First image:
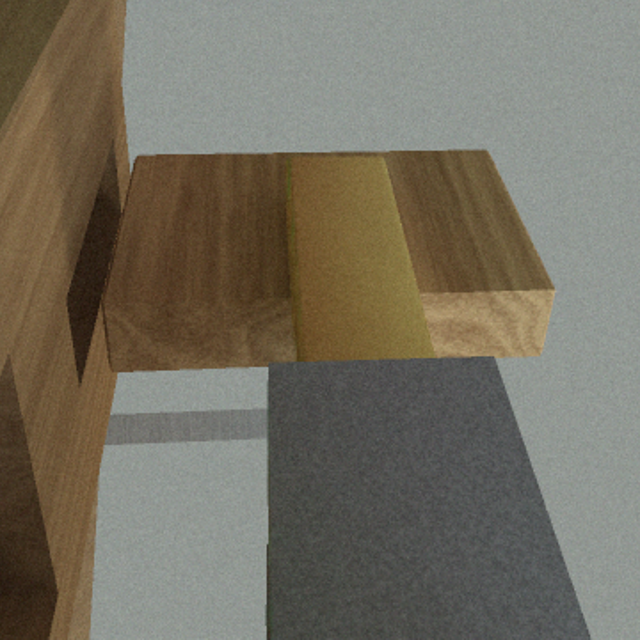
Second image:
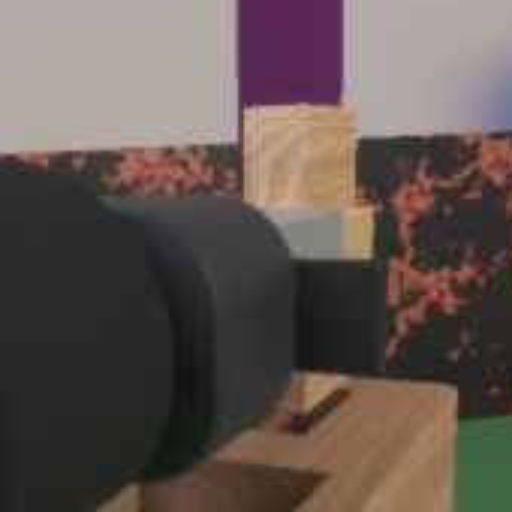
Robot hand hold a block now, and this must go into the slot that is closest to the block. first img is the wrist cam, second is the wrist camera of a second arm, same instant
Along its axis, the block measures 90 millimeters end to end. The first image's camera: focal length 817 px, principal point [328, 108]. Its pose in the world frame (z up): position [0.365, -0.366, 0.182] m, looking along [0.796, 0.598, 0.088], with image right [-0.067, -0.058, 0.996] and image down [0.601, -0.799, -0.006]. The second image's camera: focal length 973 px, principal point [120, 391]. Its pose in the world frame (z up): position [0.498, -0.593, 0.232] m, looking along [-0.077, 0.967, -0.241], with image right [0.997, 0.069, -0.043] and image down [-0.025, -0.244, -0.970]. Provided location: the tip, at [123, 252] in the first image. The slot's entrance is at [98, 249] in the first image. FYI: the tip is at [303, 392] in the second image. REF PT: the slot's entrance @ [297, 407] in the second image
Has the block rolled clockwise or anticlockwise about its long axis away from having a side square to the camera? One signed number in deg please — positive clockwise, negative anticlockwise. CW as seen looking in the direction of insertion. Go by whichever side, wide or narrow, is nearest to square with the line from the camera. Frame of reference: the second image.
+18
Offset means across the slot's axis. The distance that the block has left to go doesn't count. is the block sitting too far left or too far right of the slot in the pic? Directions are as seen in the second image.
too far right
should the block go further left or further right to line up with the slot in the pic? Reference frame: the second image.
further left
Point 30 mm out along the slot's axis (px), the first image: [234, 246]
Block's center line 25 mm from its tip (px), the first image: [235, 249]
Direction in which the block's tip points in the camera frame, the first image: [-1.00, 0.01, -0.09]
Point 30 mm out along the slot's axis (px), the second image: [297, 318]
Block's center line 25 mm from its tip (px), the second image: [303, 317]
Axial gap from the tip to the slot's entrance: 5.1 mm
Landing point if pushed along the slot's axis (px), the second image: [303, 407]
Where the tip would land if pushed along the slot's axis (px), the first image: [99, 253]
